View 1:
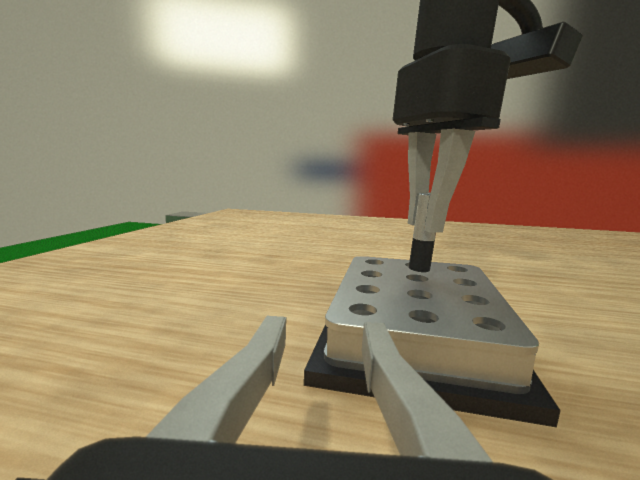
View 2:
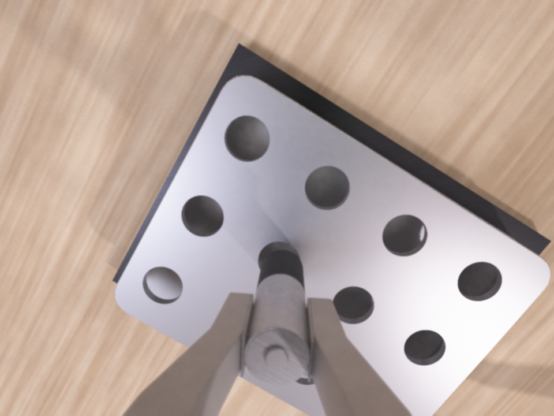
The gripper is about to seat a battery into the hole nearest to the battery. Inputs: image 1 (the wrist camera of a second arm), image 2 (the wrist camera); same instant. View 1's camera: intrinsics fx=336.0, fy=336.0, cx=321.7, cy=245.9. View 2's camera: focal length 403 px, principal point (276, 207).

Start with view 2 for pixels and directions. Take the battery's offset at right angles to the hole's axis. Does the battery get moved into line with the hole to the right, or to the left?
left
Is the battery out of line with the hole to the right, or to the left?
right
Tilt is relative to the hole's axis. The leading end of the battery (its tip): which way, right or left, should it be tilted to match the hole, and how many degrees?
Right, 2°
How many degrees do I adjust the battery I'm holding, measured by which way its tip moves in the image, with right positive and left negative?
2°
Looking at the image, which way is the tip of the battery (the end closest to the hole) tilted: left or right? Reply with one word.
left
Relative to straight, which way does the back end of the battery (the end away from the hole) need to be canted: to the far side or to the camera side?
Far side
